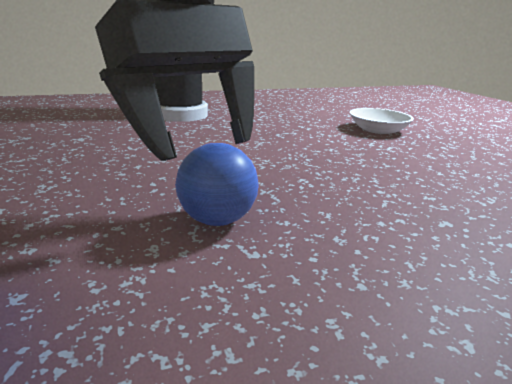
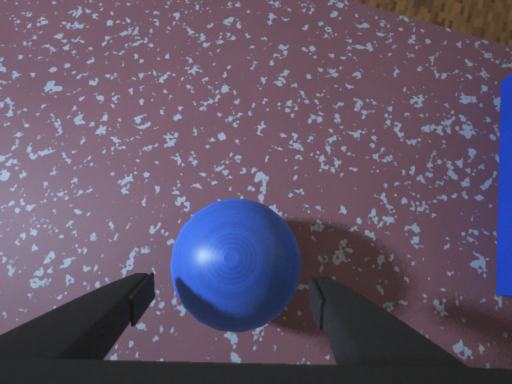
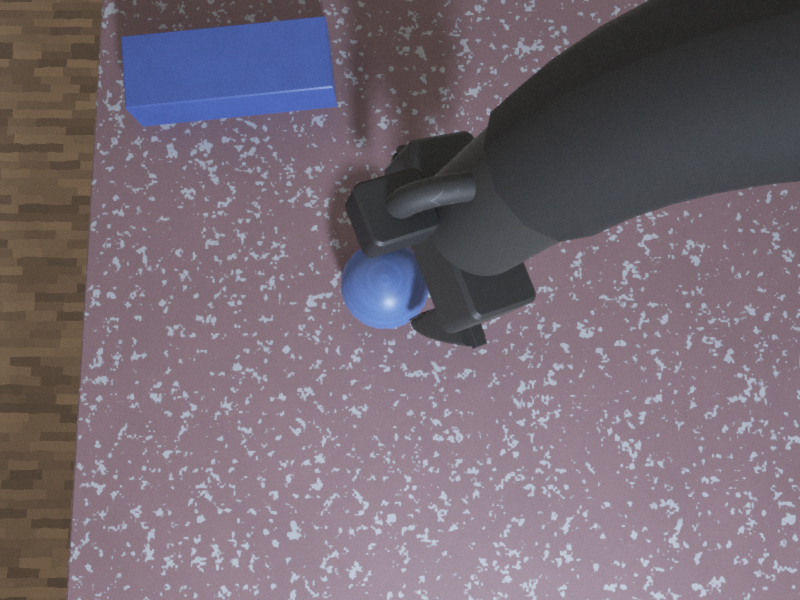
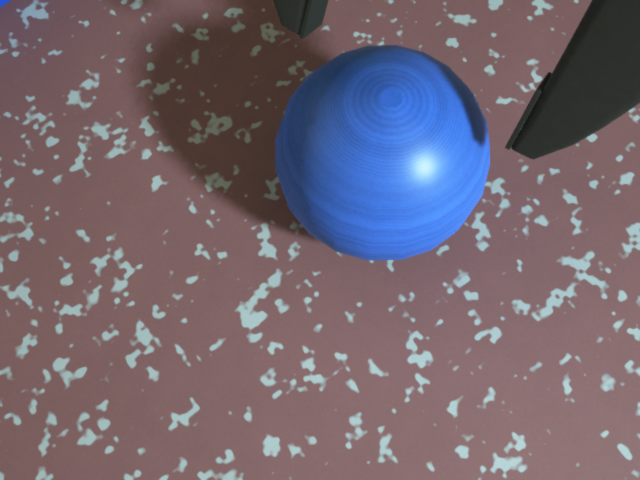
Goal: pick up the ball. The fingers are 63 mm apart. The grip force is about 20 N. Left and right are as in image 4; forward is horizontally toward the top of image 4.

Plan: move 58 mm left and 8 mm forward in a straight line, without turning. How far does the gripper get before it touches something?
About 13 mm
